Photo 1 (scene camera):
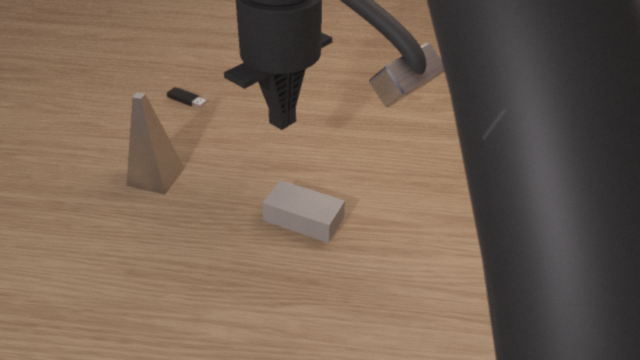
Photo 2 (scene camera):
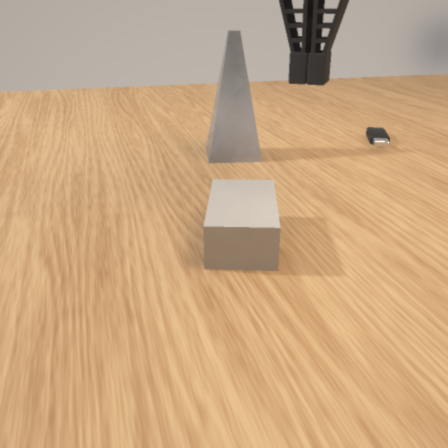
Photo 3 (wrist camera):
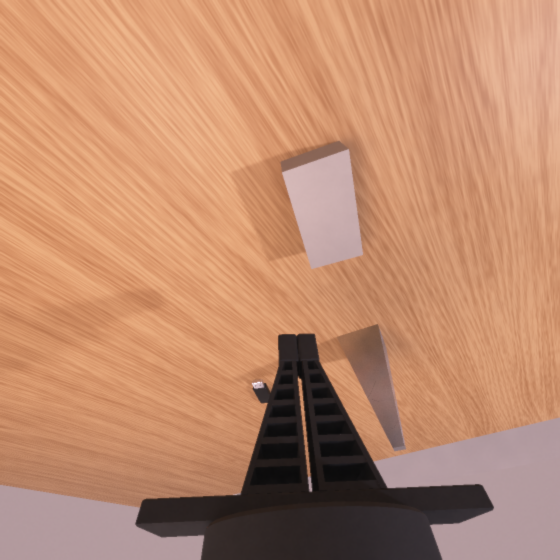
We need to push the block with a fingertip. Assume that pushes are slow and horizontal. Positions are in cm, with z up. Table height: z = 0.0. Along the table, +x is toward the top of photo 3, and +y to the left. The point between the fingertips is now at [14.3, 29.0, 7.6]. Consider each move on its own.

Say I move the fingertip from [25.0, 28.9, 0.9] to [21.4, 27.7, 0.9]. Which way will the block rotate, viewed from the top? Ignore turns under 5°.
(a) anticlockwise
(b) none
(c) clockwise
b

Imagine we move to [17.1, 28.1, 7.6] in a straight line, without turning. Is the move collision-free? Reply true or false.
true

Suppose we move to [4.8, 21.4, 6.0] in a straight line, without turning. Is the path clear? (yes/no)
no

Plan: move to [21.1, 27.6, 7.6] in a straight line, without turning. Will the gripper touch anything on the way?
No.

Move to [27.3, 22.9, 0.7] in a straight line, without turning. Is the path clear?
Yes
